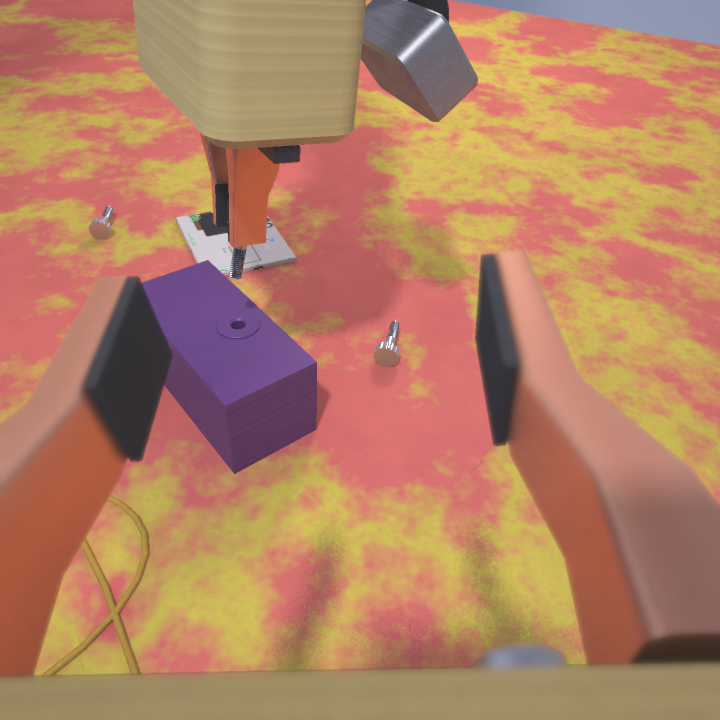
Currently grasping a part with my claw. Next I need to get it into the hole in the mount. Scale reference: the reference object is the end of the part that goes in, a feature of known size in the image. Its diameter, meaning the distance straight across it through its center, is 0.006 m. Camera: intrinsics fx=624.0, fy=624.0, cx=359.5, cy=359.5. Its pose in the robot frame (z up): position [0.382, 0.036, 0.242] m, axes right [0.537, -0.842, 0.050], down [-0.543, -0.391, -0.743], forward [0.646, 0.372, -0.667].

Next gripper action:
Swing the part's rear end 13° to the left and 7° toward the viewer, pivoting on its tip. Move the part 1.0 mm to the left and 0.8 mm away from the viewer. Then guide it straight in.

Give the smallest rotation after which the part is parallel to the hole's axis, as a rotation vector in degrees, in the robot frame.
[-4, -14, 0]

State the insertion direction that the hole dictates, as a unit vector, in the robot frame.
[0.00, 0.00, -1.00]
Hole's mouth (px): (238, 323)
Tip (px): (235, 276)
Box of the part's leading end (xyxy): [229, 273, 241, 279]
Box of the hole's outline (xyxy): [230, 319, 245, 328]
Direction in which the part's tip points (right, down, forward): [-0.24, 0.82, 0.52]
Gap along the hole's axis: 28.0 mm
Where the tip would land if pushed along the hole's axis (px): (240, 324)
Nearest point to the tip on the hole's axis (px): (233, 276)
